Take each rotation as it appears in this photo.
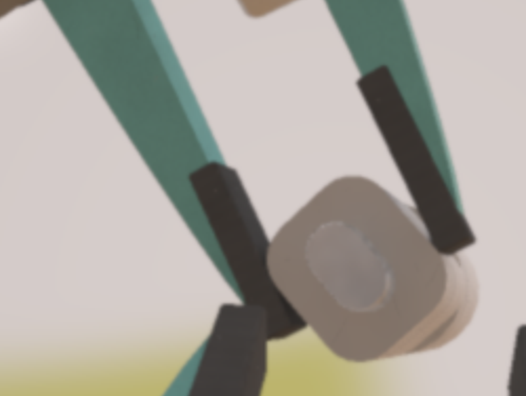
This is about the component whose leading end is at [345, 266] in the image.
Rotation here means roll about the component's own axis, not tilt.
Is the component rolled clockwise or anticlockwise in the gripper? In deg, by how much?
anticlockwise, 15 degrees
